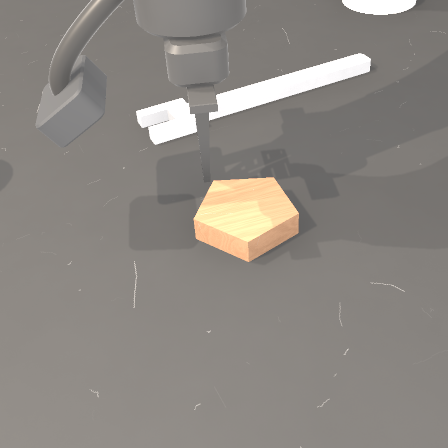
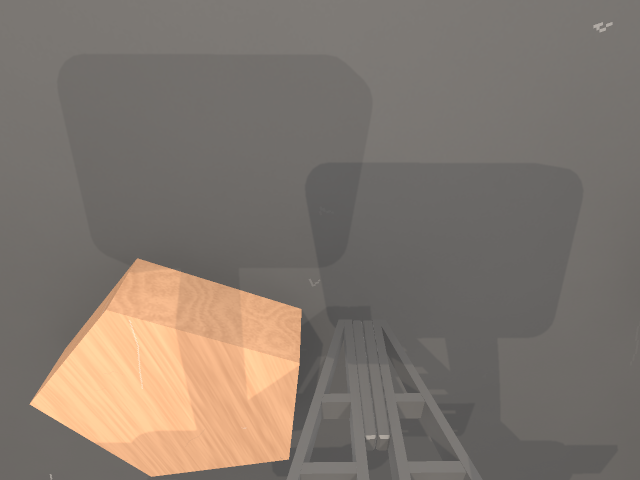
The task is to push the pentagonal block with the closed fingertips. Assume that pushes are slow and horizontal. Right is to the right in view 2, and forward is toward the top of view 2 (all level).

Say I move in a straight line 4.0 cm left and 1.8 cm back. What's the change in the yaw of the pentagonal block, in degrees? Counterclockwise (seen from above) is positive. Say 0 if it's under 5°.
8

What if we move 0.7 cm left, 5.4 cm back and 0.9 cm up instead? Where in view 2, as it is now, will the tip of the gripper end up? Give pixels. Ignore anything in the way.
(332, 469)

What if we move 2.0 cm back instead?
(357, 375)

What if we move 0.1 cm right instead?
(364, 326)
